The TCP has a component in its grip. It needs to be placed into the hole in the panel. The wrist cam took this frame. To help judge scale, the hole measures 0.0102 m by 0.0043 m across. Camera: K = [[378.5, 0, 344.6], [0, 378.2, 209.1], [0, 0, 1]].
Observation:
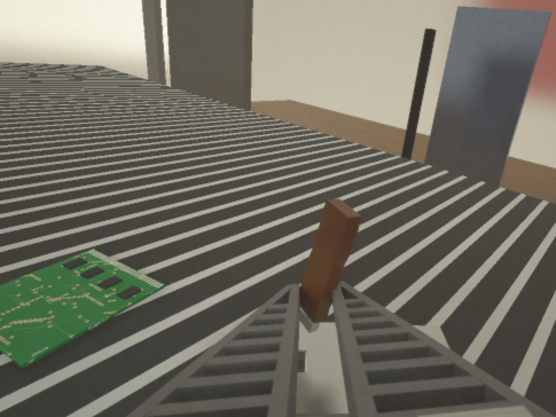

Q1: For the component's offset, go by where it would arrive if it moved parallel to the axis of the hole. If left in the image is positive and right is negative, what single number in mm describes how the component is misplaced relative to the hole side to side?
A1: -1 mm
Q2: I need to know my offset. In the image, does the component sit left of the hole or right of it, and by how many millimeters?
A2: Right of it, 1 mm
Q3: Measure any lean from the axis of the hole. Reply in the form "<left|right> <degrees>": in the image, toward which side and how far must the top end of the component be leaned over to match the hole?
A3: left 9
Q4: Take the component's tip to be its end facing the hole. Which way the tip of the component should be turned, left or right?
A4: It should be turned to the right.
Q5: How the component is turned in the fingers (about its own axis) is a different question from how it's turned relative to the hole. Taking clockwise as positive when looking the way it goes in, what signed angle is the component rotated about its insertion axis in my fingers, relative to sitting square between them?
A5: -31°
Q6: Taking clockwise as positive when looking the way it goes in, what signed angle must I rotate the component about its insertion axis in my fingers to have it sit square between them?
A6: 31°
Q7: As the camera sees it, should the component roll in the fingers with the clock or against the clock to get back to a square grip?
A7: with the clock
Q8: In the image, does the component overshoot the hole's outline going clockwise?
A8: No.
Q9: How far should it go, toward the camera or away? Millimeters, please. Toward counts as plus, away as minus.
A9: +5 mm
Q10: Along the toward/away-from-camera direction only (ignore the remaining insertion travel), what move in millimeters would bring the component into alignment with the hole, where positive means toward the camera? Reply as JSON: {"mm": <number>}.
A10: {"mm": 5}
